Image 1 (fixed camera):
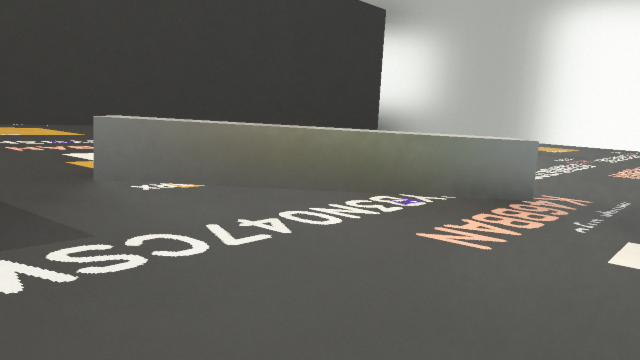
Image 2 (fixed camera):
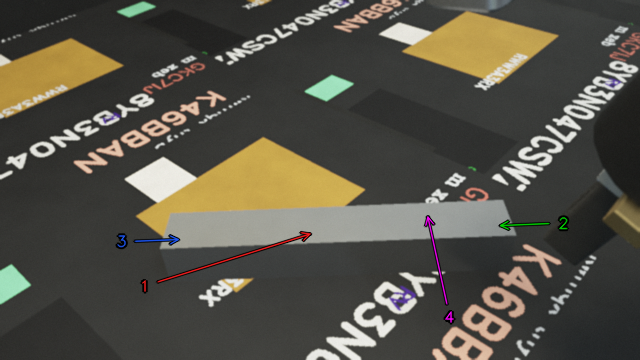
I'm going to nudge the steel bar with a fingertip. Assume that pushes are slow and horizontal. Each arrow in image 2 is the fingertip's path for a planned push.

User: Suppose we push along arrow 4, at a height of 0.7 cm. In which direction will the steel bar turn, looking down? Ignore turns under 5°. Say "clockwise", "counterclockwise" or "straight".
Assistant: counterclockwise
